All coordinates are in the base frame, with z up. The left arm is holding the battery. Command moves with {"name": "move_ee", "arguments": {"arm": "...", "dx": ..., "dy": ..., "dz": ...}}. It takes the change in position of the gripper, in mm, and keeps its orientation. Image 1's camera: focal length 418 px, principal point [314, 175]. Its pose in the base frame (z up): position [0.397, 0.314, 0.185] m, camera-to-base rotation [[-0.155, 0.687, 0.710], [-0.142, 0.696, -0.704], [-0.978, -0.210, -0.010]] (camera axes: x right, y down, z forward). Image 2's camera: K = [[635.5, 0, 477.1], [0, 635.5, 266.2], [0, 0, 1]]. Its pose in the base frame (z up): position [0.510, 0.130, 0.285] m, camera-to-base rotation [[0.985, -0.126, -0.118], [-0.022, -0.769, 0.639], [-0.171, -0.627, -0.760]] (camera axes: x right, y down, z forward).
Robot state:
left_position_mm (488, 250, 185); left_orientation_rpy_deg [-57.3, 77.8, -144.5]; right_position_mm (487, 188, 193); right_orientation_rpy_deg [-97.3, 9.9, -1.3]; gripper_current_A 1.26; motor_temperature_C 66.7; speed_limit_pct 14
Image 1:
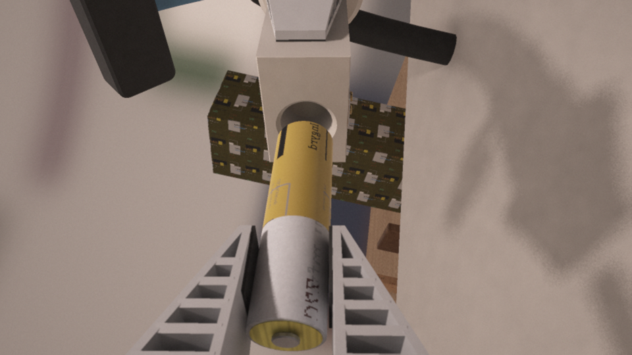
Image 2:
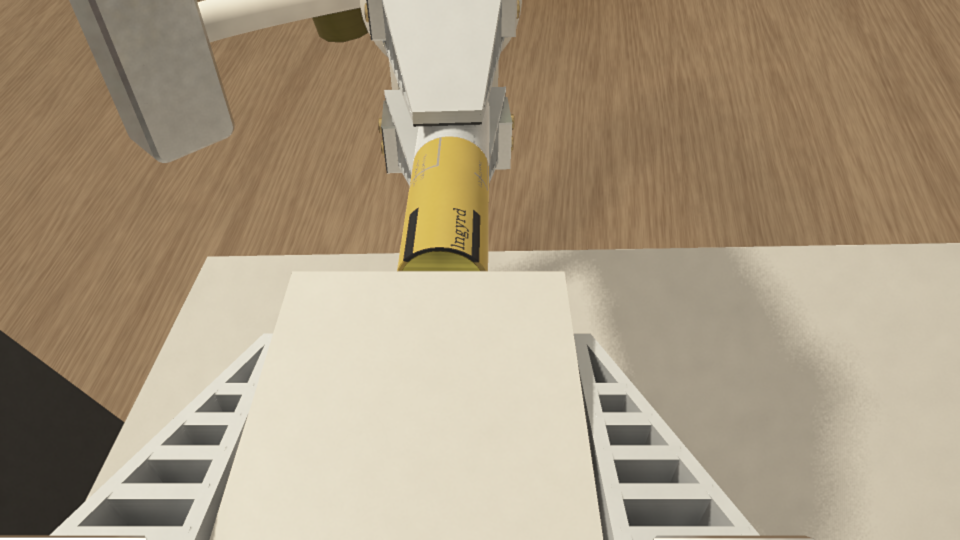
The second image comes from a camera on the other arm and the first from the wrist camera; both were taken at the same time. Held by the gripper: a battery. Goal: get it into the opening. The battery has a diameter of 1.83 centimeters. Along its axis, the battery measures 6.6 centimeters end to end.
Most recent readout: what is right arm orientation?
[-97.3, 9.9, -1.3]
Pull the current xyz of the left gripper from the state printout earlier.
(488, 250, 185)
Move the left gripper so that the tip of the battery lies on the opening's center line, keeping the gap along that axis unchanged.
{"name": "move_ee", "arguments": {"arm": "left", "dx": 3, "dy": 0, "dz": 0}}
